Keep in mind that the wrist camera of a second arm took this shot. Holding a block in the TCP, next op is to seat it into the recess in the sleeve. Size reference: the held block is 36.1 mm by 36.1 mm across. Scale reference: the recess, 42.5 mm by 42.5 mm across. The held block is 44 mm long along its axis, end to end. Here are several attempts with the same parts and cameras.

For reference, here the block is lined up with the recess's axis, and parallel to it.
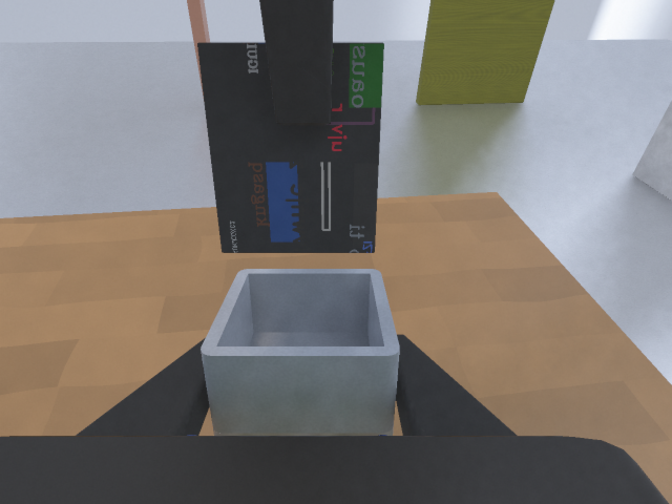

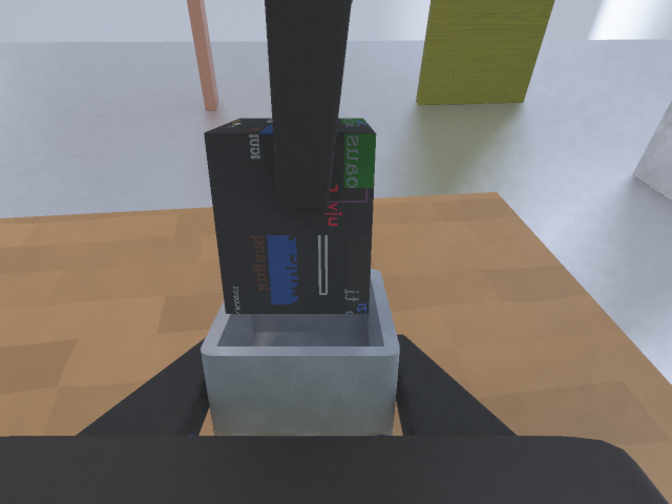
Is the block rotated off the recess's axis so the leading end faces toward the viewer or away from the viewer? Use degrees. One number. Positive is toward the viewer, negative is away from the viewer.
0
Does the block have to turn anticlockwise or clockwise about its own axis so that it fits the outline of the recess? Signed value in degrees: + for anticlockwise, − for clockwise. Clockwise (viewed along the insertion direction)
0

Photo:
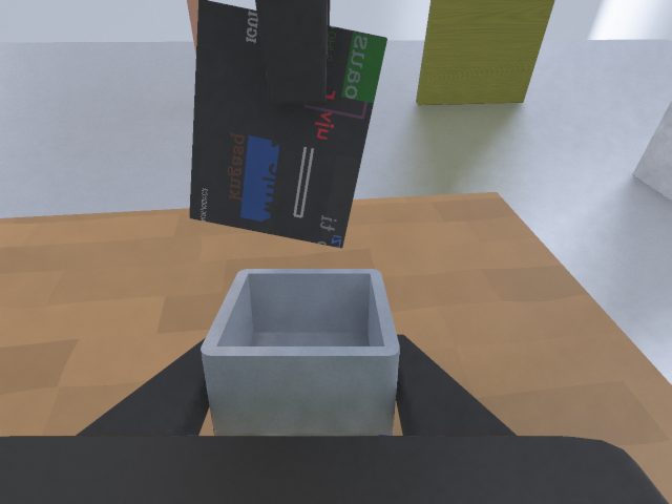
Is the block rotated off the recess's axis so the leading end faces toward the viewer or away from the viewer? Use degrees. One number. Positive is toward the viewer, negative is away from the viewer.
-2
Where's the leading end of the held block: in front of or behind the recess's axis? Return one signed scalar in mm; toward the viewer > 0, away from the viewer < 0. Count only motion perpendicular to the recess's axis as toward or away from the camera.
-0.9
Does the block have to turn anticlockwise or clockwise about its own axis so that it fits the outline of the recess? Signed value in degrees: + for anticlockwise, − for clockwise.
3

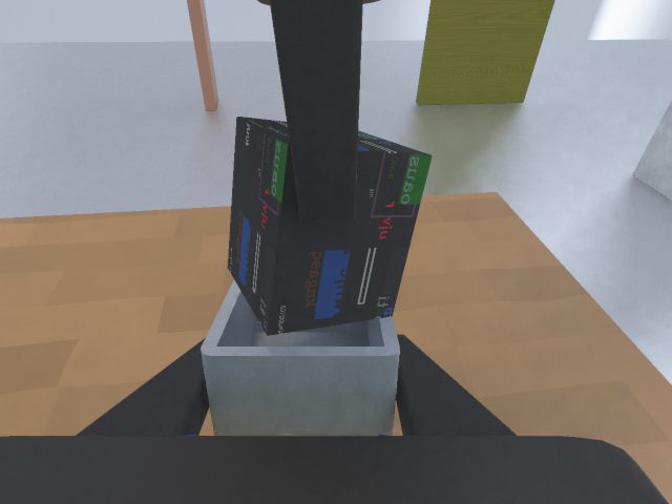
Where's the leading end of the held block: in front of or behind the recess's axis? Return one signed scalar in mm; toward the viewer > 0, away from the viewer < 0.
2.9
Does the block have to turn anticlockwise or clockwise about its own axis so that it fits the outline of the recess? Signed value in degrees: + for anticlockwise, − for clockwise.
-27
